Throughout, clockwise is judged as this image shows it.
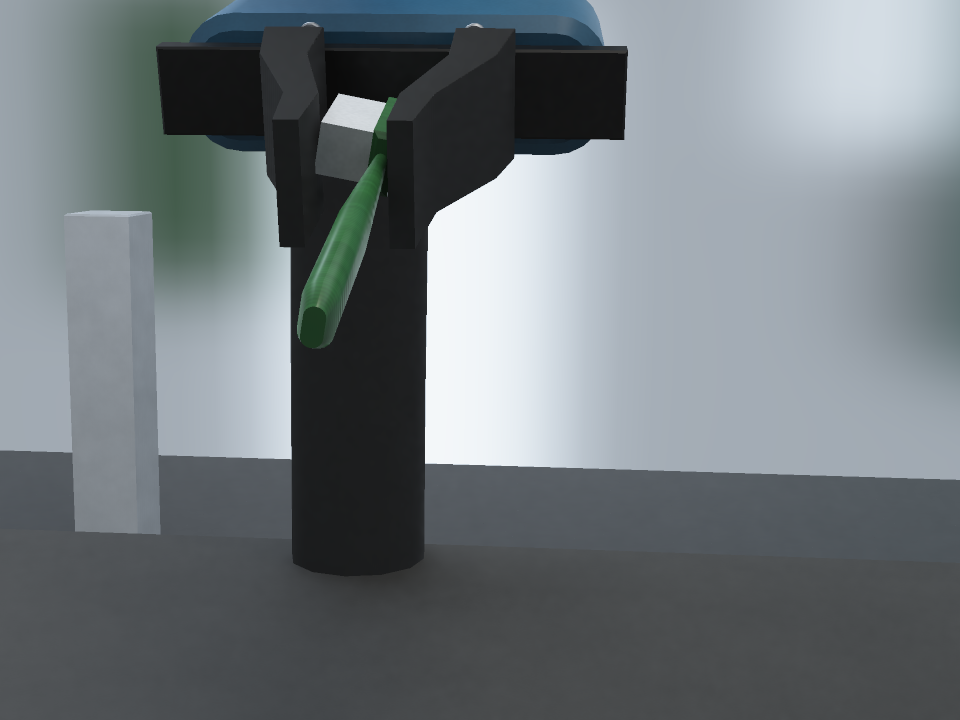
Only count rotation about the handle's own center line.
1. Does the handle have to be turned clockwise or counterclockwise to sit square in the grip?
counterclockwise
